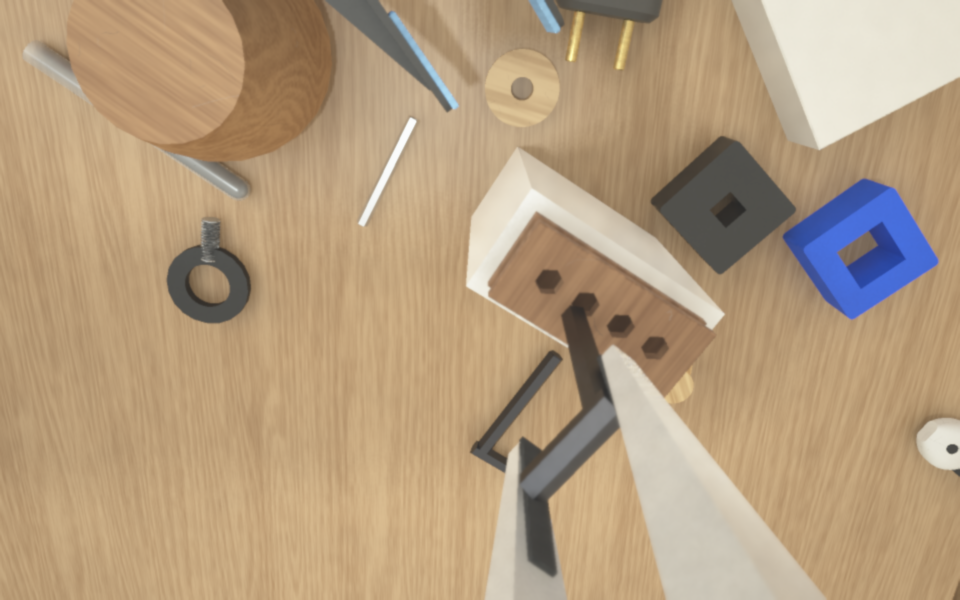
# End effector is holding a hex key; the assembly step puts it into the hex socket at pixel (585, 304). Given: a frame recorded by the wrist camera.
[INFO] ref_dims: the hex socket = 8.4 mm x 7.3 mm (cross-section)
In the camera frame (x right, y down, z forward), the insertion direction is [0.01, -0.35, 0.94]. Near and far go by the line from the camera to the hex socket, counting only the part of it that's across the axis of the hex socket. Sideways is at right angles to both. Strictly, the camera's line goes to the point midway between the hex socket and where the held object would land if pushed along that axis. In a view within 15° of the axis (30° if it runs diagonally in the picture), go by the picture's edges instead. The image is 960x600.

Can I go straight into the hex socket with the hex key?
No. Swing the hex key's tail end 3 degrees further from the camera, pivoting on its leading end. Turn it 6 degrees anticlockwise, as seen from its tail end. Shift the hex key 4 mm to the right and 2 mm nearer to the camera. Then guide it straight in.
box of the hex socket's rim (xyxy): [571, 292, 599, 316]
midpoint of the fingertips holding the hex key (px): (568,404)
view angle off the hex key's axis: 19 degrees
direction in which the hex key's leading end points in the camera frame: [0.04, -0.30, 0.95]
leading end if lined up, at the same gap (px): (585,305)
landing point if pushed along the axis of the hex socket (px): (573,315)
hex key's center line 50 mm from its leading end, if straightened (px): (602,401)
